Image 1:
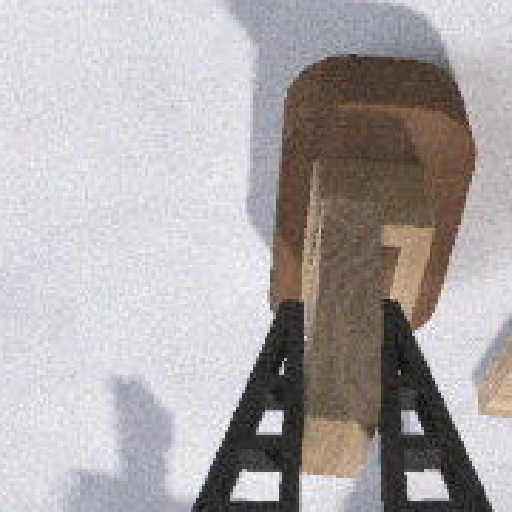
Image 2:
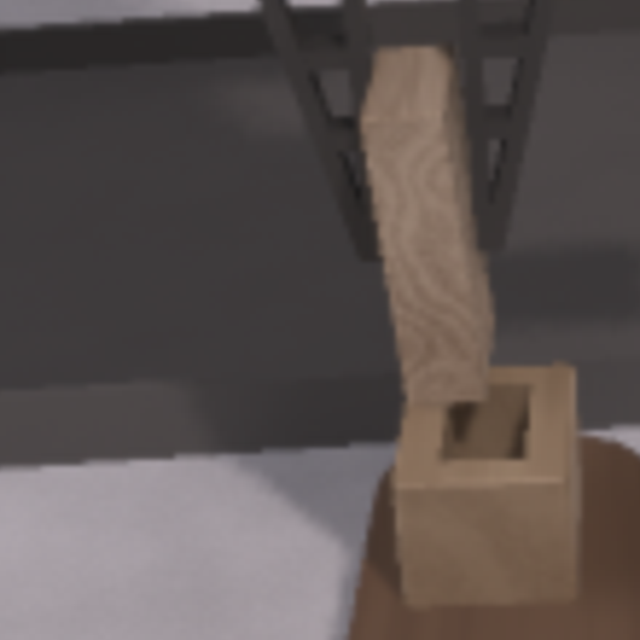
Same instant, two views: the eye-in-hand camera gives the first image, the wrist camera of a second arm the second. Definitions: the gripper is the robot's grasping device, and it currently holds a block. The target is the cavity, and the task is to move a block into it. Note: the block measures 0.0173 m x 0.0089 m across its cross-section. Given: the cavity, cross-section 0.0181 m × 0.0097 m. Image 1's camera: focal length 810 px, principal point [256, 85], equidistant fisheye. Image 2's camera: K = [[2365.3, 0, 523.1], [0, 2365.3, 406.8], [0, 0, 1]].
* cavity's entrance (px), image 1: [364, 283]
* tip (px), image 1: [345, 236]
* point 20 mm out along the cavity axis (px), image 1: [368, 378]
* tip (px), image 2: [452, 364]
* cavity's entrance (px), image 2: [486, 421]
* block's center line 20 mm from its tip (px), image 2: [429, 217]
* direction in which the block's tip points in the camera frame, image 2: [0.11, 0.83, 0.55]
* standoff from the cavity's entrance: 1.4 mm
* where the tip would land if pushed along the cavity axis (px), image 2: [453, 375]
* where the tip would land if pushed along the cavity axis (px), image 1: [345, 230]

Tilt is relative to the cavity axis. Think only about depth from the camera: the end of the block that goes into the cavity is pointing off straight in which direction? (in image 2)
Away from the camera

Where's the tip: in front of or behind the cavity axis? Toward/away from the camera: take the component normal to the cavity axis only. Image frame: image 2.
behind
